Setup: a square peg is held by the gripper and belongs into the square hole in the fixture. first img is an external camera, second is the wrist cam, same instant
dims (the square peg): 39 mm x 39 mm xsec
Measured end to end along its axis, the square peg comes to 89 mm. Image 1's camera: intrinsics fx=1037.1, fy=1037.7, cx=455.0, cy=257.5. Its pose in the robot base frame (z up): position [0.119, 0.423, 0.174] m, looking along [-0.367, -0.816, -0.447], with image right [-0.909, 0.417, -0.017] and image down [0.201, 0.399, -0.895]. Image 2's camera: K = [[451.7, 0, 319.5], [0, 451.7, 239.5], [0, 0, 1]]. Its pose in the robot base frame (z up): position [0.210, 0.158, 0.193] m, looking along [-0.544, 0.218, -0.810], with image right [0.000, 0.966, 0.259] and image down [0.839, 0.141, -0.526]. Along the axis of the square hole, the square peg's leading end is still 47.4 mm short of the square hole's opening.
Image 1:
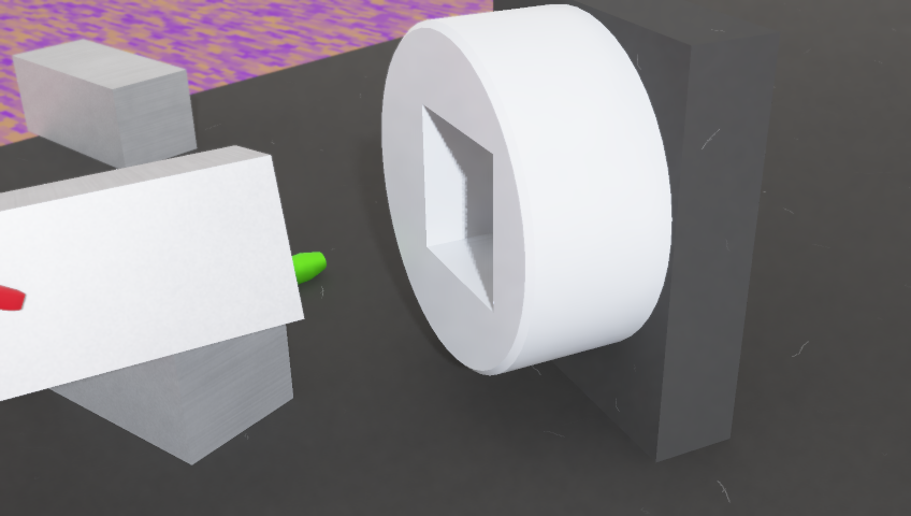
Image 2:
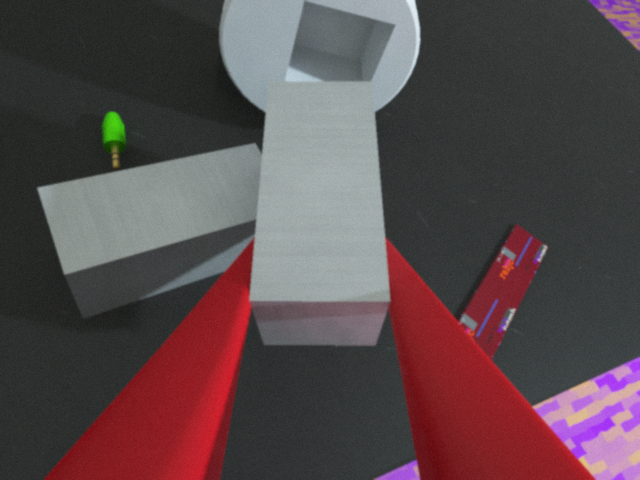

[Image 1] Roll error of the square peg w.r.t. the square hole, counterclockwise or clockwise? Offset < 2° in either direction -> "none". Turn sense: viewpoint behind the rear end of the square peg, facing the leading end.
Counterclockwise
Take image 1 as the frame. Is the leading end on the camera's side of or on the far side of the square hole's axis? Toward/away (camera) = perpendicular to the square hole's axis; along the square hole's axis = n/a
Far side
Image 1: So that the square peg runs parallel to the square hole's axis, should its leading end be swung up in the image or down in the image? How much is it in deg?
Down, 2°
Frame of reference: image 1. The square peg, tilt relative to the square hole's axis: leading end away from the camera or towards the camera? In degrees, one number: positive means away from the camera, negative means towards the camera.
-1
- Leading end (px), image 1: [268, 227]
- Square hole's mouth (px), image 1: [456, 205]
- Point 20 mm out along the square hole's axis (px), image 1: [384, 219]
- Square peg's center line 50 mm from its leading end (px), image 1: [57, 277]
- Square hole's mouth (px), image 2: [337, 54]
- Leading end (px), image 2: [320, 119]
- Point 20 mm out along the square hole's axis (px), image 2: [338, 81]
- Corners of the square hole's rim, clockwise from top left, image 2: [304, 0], [395, 24], [363, 98], [284, 80]
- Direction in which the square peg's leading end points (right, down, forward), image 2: [0.00, -0.86, 0.51]
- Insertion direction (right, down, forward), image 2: [0.00, -0.84, 0.54]
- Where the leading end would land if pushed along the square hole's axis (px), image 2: [320, 49]
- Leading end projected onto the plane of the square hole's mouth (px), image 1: [443, 193]
